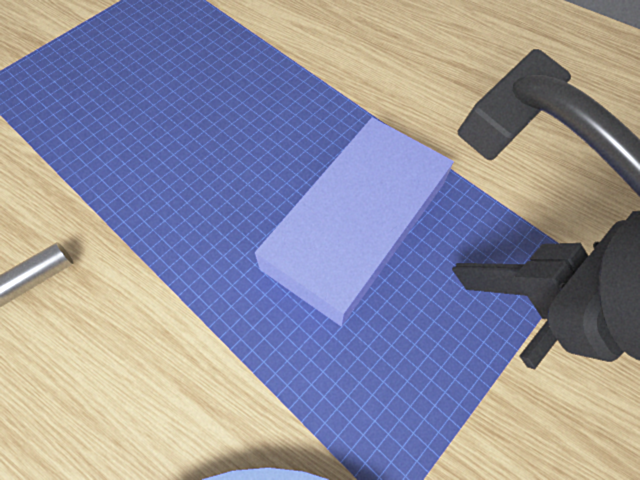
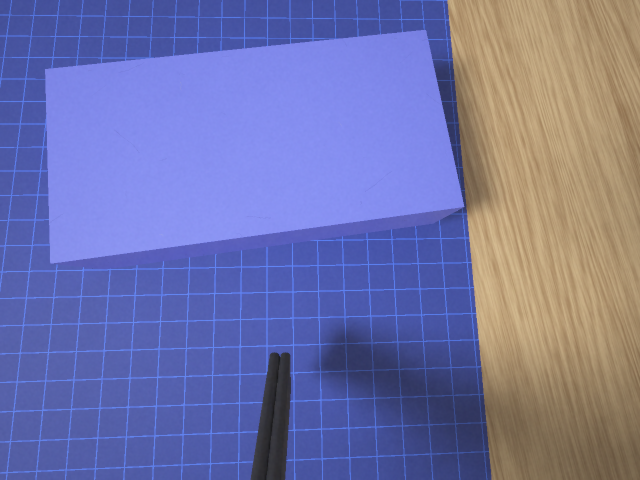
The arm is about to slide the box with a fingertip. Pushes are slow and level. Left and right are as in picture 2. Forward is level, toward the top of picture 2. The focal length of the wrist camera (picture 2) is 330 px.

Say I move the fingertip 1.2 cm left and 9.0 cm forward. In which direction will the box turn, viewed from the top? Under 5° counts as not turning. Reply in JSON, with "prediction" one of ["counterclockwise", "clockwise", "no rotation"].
{"prediction": "no rotation"}

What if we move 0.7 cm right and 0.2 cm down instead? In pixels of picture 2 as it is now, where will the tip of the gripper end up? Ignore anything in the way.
[297, 370]

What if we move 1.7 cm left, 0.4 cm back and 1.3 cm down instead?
[242, 375]

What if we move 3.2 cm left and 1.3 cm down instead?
[207, 365]

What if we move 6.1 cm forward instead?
[283, 221]

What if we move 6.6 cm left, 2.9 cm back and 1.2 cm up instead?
[78, 473]

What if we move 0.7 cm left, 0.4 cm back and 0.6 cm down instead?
[265, 380]
